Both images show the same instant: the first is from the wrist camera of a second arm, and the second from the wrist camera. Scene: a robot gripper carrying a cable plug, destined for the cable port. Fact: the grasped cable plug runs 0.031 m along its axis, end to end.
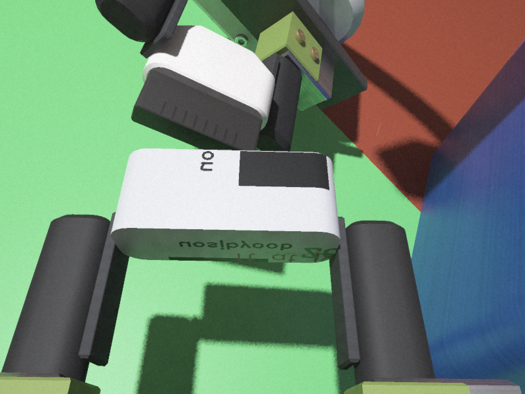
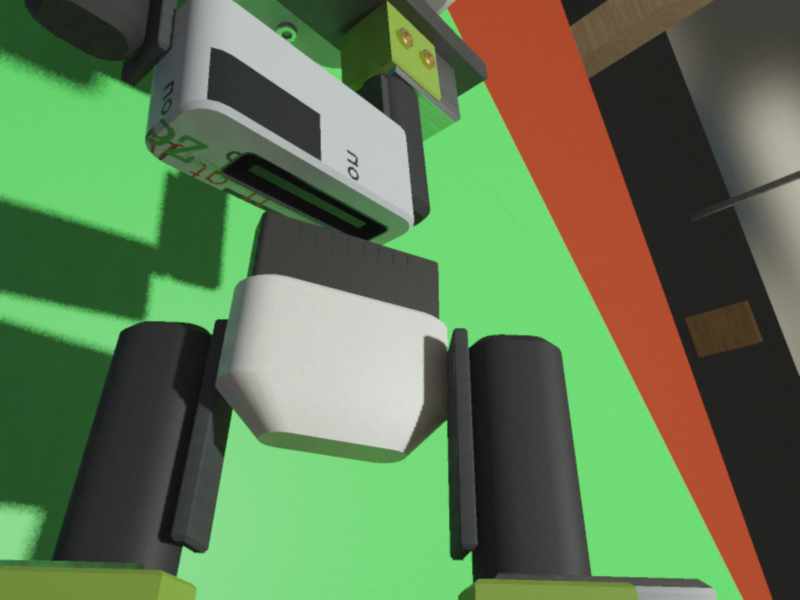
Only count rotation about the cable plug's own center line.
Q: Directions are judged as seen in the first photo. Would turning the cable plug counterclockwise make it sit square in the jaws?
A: no
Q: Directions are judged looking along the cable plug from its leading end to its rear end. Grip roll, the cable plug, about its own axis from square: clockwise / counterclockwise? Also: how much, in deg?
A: counterclockwise, 23°
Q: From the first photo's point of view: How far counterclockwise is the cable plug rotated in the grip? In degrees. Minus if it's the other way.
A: +23
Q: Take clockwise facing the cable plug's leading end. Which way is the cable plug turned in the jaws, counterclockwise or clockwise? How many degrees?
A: counterclockwise, 23°
